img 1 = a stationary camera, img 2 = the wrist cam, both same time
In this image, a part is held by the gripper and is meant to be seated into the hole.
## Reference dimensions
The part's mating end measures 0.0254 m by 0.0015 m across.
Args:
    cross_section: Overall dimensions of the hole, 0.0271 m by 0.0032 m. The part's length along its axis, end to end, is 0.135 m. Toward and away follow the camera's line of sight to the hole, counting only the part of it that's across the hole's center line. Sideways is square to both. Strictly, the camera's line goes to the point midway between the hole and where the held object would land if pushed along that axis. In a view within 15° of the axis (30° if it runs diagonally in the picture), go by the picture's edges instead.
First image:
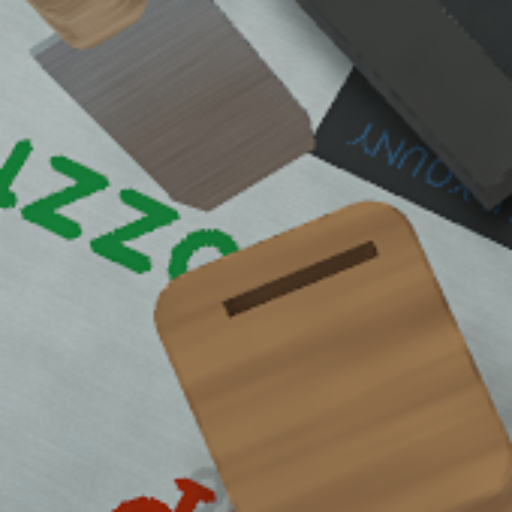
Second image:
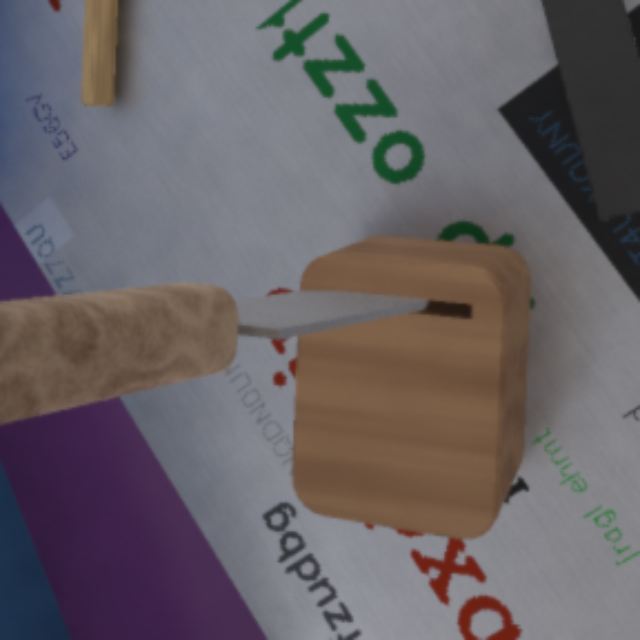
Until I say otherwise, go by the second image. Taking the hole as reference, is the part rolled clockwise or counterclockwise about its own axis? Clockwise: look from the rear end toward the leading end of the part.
Counterclockwise
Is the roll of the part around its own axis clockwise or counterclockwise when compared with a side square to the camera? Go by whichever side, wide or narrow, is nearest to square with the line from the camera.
Clockwise
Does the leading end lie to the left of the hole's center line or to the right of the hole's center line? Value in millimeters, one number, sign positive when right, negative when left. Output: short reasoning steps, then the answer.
Leading end at (380, 296), hole at (409, 305)
Gap along the axis ≈ 24.4 mm
Pushed straight in, it lands at (411, 278)
Its miss has a component of 2.0 px right
Scale that way ≈ 4.55 px/mm
Offset = 2.0 / 4.55 = 0.4 mm
Answer: 0.4
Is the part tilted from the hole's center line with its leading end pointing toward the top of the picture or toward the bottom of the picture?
Down
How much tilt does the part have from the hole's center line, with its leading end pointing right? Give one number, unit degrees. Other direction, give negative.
12
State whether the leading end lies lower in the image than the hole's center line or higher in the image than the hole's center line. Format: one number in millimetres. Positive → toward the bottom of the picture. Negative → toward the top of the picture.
-5.9
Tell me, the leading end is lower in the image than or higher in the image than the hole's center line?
Higher
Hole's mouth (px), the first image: (300, 278)
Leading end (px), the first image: (260, 178)
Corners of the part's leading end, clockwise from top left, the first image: (207, 208), (312, 145), (314, 148), (209, 212)
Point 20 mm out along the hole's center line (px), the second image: (384, 322)
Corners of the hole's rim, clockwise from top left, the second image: (349, 292), (472, 304), (471, 319), (348, 306)
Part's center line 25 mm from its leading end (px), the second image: (313, 307)
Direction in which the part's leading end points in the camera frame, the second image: [0.50, 0.08, 0.86]
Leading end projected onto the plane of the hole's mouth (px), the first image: (288, 248)
